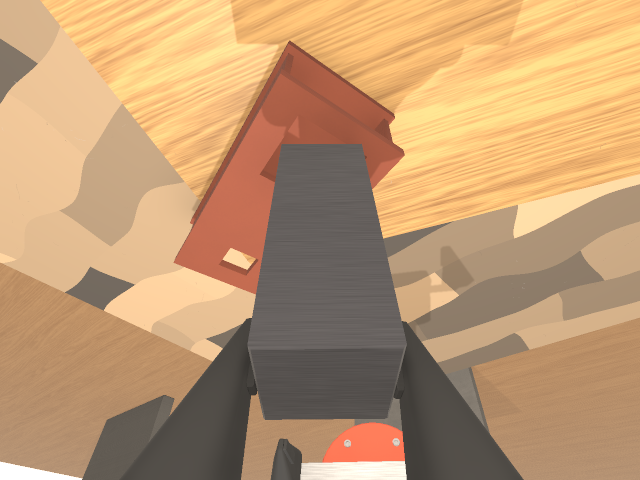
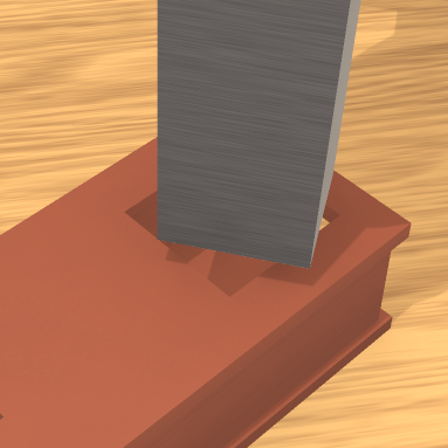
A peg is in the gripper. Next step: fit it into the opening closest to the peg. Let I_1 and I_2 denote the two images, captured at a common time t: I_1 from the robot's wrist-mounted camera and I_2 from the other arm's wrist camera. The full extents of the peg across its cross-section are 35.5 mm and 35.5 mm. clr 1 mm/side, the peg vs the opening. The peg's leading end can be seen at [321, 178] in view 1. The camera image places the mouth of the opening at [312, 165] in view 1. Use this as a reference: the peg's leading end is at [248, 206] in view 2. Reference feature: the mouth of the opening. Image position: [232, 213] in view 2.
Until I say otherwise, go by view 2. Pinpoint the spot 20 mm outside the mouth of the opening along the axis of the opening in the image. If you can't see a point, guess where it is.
[232, 152]
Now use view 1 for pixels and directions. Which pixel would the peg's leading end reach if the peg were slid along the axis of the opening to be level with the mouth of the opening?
[321, 171]
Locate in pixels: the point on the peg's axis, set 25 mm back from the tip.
[322, 208]
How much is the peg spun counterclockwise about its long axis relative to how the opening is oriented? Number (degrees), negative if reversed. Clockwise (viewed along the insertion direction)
+34
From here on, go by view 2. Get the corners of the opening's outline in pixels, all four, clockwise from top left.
[124, 211], [234, 139], [340, 215], [229, 297]
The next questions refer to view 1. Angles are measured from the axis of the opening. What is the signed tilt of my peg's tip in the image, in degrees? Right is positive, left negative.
-2°
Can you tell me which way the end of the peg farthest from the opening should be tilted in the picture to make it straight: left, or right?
Left
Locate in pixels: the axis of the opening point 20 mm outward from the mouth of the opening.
[310, 191]
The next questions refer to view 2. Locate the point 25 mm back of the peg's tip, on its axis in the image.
[256, 120]
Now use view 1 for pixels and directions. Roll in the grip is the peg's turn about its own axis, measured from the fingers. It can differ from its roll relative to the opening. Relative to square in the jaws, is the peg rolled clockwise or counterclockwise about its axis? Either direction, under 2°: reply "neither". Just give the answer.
neither
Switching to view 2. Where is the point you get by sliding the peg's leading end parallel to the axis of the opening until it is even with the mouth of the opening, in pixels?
[248, 224]
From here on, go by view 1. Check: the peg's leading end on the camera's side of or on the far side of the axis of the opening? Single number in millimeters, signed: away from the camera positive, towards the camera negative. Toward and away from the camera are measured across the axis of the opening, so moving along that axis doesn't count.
+2.6
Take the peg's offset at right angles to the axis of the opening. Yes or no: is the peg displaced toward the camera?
No
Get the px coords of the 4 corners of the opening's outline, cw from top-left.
[298, 114], [367, 156], [323, 207], [259, 174]
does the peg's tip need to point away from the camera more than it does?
no
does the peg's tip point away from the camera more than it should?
yes
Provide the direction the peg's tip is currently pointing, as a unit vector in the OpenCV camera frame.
[-0.01, -0.64, 0.77]
